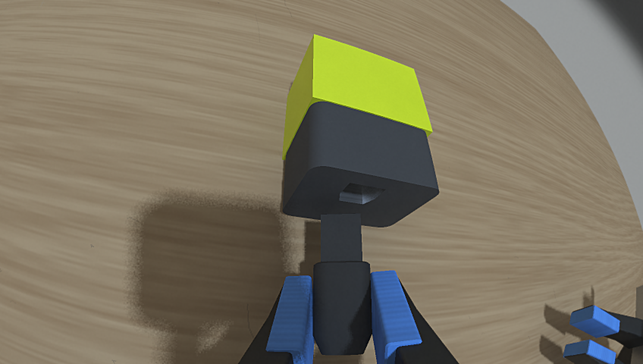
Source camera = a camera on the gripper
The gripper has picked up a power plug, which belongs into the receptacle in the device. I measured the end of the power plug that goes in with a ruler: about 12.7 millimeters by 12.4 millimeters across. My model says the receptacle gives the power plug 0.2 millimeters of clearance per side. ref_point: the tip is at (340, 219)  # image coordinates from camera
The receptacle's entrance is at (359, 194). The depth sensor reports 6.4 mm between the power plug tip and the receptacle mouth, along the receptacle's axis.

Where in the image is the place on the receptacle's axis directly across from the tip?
(360, 212)

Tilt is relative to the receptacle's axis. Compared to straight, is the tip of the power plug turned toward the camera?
Yes

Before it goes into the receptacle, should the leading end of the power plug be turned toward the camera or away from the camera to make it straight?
away

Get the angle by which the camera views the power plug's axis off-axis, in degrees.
71°

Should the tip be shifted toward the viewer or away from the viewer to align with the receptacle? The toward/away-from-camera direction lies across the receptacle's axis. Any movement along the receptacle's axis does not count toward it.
toward

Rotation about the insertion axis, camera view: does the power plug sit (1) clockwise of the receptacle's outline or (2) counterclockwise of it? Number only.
2

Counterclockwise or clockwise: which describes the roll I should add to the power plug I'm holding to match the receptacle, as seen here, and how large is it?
Clockwise, 25°.

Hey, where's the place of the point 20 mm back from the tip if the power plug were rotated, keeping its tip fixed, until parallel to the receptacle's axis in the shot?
(342, 277)

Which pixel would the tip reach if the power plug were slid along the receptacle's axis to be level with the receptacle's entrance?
(340, 202)

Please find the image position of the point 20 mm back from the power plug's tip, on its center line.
(341, 278)
